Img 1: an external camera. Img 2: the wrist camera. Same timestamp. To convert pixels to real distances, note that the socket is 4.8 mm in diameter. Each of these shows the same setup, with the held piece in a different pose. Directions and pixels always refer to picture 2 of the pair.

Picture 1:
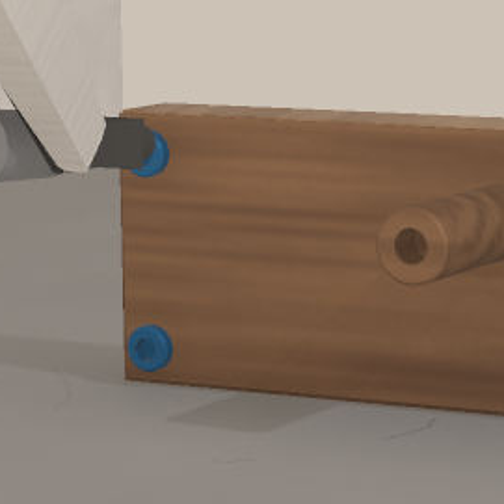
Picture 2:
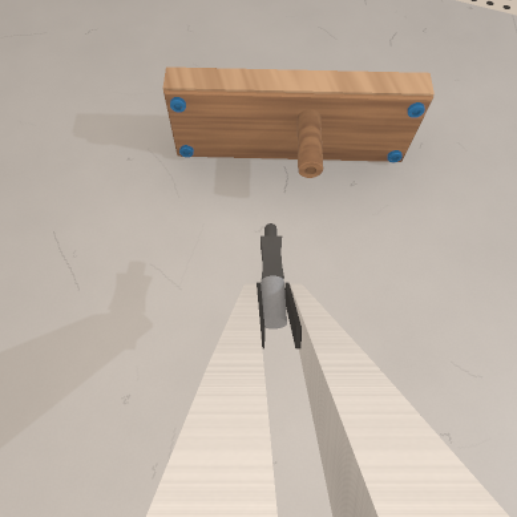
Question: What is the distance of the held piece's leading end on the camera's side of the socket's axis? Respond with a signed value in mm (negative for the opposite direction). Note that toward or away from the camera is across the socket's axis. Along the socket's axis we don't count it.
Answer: 17.8

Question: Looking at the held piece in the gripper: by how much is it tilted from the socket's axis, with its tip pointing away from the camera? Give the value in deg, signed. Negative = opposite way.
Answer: 4.5

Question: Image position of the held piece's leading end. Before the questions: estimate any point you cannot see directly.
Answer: (270, 226)

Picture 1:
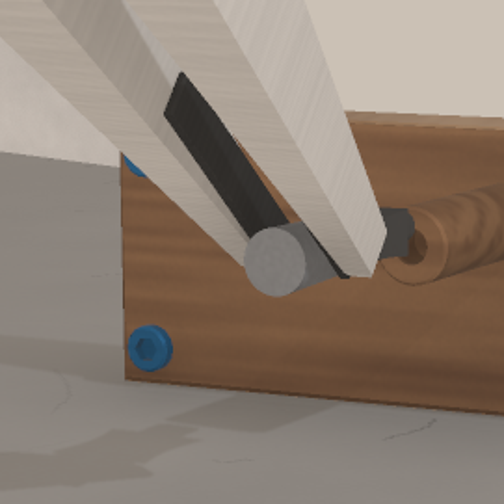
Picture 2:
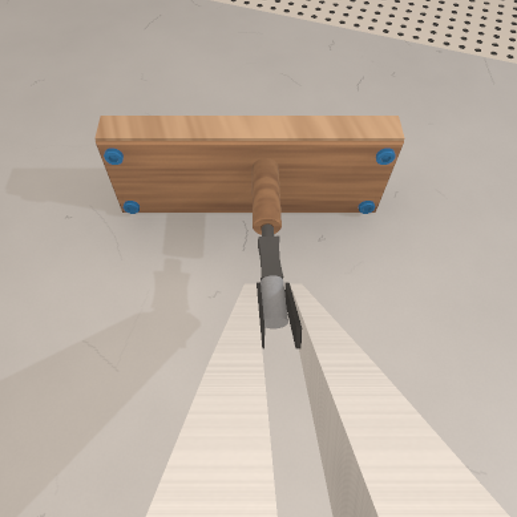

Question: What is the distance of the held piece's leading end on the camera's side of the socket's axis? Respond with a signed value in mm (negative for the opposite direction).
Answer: 3.0

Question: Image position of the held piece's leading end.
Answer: (267, 227)

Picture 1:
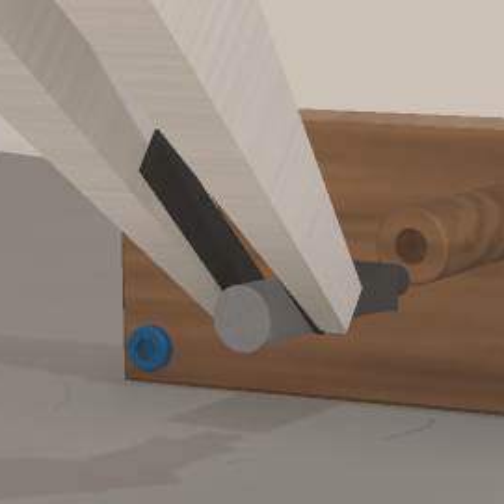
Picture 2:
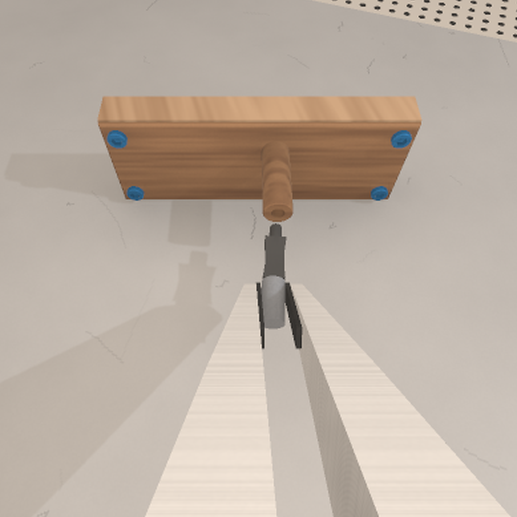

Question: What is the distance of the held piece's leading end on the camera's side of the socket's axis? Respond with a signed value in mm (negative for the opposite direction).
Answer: -3.9

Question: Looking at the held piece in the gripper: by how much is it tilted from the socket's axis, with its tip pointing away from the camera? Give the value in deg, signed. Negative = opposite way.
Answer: 0.4

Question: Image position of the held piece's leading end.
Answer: (275, 226)

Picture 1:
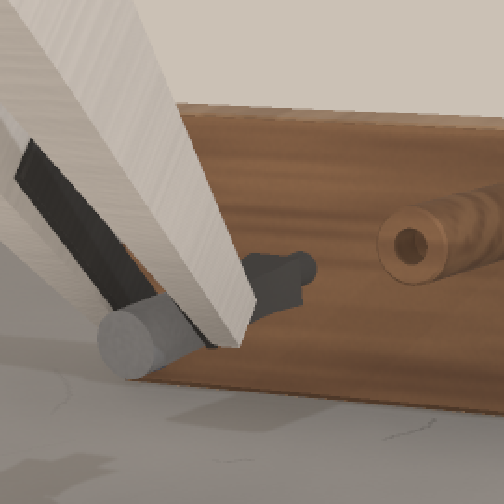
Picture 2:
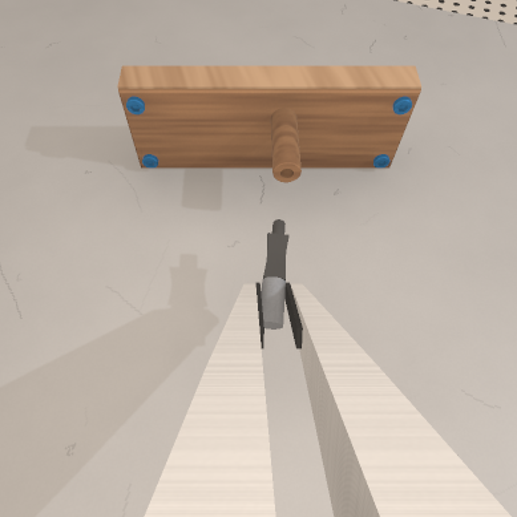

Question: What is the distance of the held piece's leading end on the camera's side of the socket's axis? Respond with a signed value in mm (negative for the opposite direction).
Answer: 0.5

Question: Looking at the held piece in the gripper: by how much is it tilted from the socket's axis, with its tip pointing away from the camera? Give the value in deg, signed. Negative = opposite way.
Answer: -6.5

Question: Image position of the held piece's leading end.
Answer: (279, 222)
